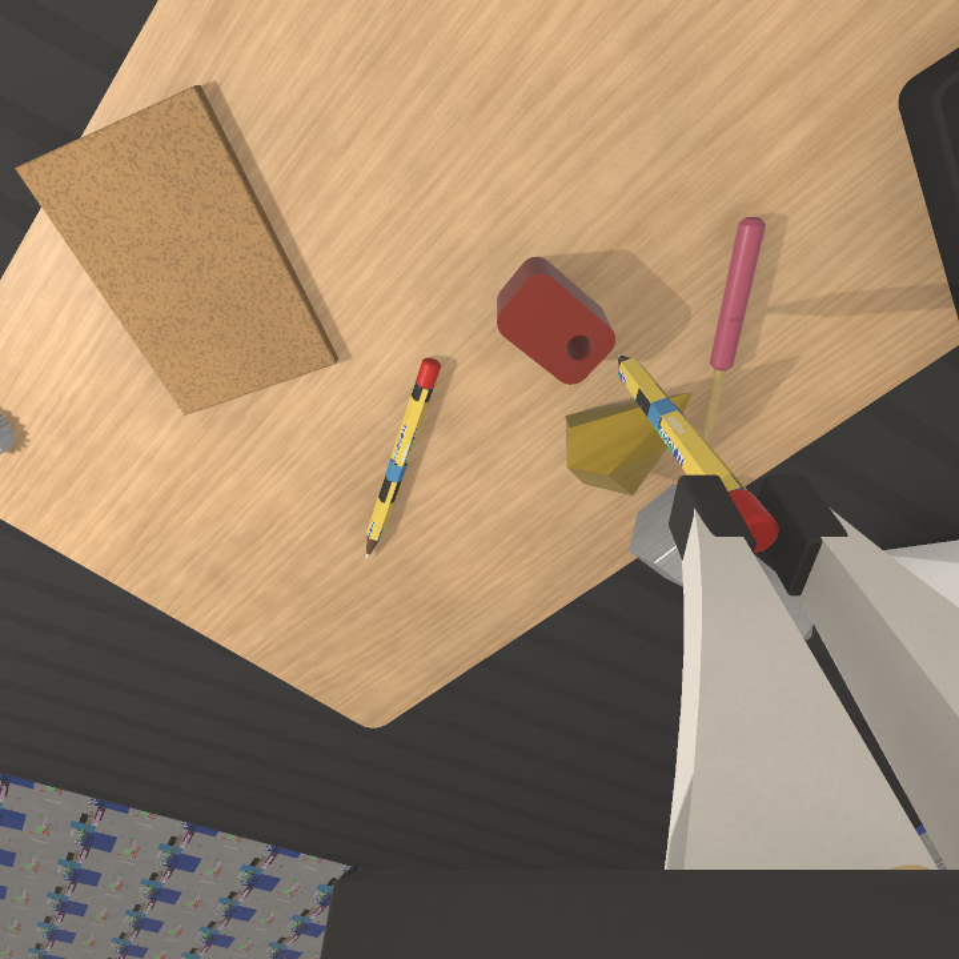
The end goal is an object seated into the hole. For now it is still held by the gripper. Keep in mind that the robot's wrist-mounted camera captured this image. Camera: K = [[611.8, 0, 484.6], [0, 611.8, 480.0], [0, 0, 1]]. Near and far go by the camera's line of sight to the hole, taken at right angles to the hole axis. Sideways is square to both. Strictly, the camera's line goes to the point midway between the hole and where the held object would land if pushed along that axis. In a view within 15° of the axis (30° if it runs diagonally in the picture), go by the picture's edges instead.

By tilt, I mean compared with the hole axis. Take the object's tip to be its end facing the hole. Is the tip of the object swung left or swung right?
It's swung left.

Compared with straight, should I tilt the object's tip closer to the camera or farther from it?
Closer to the camera.

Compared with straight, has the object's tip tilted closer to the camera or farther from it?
Farther from the camera.
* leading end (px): [619, 355]
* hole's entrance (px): [579, 347]
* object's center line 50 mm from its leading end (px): [656, 404]
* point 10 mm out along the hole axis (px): [582, 357]
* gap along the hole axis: 19 mm
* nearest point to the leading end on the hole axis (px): [585, 366]
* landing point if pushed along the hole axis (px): [610, 337]
